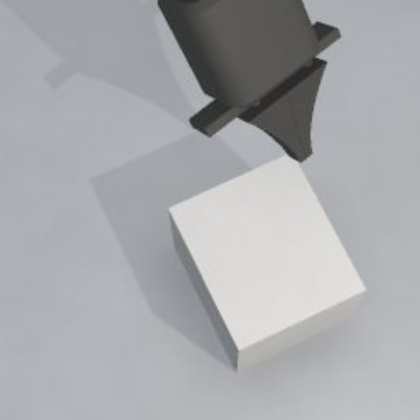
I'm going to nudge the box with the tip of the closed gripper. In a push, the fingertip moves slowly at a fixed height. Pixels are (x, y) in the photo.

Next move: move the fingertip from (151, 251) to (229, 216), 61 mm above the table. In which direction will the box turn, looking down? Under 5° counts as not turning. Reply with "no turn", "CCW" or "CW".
CW
